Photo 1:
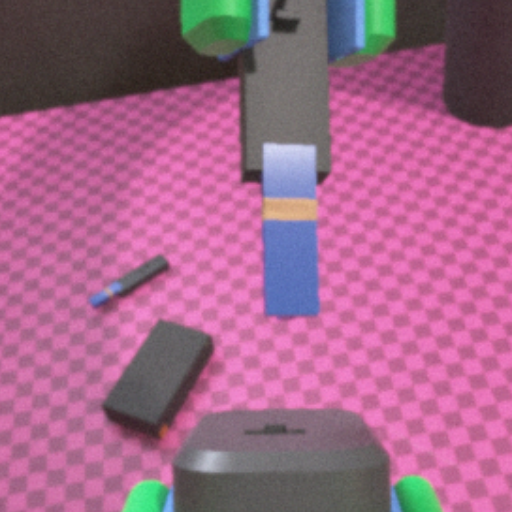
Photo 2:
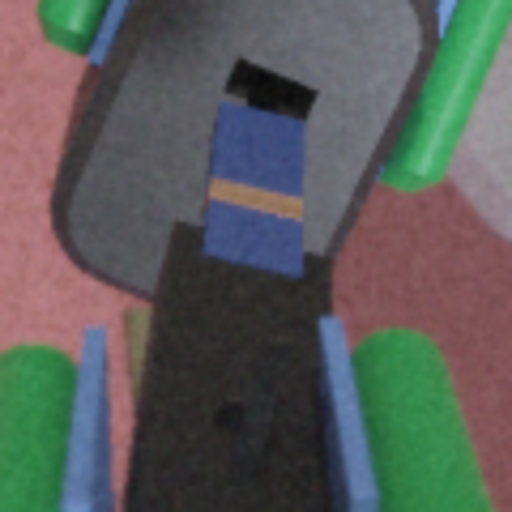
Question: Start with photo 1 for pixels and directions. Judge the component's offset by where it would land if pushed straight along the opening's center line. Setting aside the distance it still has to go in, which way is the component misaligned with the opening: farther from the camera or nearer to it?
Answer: Nearer
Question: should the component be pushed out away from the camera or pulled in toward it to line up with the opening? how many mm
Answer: pushed out away from the camera, 1.9 mm
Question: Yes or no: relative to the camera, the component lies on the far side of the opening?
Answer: No
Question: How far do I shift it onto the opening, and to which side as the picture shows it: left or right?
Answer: 1.7 mm to the left
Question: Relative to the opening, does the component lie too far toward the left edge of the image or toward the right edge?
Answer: It lies too far toward the right edge.
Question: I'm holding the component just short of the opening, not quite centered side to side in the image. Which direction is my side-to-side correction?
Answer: Leftward.
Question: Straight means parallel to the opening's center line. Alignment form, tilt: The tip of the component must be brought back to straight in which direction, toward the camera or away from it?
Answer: The tip must be brought back 8° away from the camera.
